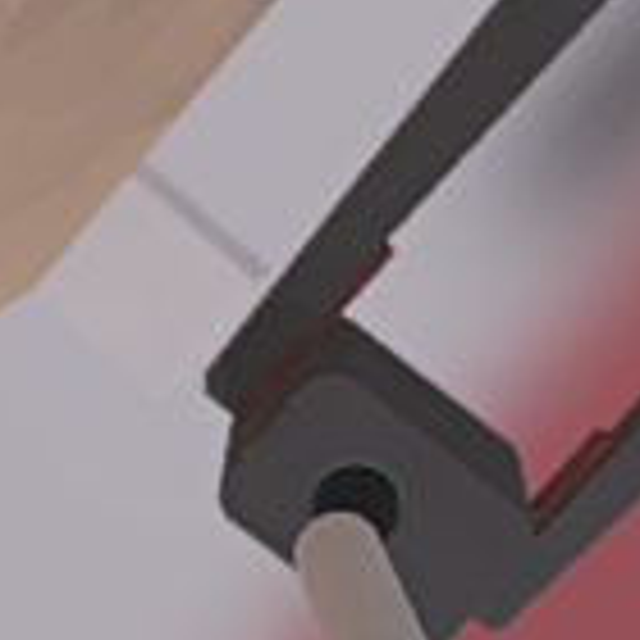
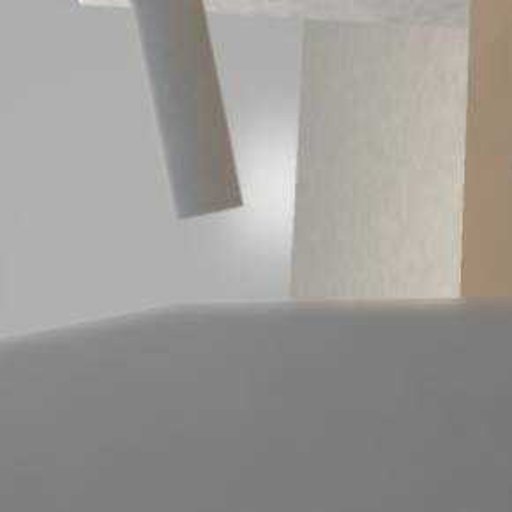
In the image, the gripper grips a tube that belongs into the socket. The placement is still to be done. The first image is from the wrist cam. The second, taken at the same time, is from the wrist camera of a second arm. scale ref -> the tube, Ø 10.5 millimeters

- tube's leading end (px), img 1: [337, 553]
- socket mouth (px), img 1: [356, 506]
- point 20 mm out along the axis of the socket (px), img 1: [356, 573]
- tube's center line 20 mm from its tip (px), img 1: [364, 621]
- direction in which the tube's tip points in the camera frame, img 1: [-0.16, -0.19, 0.97]
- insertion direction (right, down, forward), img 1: [0.00, -0.24, 0.97]
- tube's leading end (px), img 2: [208, 213]
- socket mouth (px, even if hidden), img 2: [201, 357]
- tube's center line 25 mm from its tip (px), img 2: [174, 44]
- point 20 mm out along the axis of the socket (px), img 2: [184, 223]
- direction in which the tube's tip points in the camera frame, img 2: [0.20, 0.98, 0.07]
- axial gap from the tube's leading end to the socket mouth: 21 mm
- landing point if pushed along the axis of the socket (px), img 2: [226, 355]
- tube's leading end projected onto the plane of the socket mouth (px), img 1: [339, 485]

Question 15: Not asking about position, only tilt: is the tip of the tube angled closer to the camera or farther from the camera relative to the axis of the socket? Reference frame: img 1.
farther

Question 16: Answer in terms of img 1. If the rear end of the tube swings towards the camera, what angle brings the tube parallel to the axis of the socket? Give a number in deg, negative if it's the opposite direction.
-2.9

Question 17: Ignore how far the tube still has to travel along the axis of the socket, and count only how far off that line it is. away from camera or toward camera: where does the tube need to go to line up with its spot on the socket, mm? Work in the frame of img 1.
away from camera, 3 mm

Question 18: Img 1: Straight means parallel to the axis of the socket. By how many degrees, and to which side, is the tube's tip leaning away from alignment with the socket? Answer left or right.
9.0 degrees, left

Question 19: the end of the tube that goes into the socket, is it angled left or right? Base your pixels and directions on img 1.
left
